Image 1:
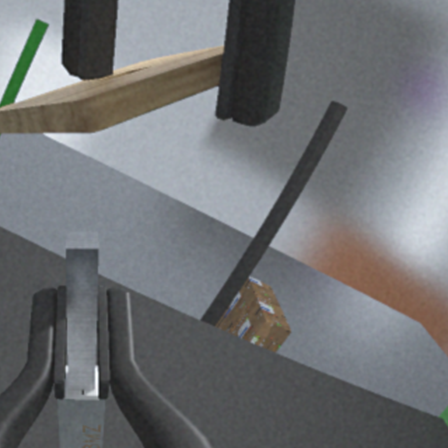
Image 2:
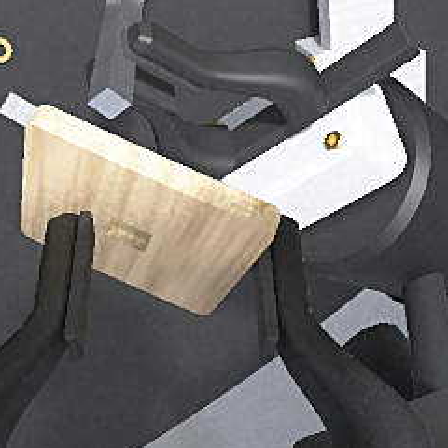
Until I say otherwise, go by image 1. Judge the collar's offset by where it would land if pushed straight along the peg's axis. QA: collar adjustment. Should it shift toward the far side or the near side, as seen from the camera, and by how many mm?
Far side, 2.7 mm
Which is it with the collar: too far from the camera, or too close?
Too close to the camera, 2.7 mm.
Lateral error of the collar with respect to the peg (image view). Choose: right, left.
Right
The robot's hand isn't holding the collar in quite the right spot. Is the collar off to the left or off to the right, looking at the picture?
It's off to the right.
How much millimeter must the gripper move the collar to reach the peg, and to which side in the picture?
8.1 mm to the left
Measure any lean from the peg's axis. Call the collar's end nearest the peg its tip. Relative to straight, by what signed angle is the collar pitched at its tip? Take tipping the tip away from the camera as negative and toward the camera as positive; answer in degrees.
+9°
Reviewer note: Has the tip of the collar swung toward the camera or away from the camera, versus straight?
The tip has swung 9° toward the camera.
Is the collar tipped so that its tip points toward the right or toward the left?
Its tip points toward the right.
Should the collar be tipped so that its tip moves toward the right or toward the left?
Its tip should move toward the left.
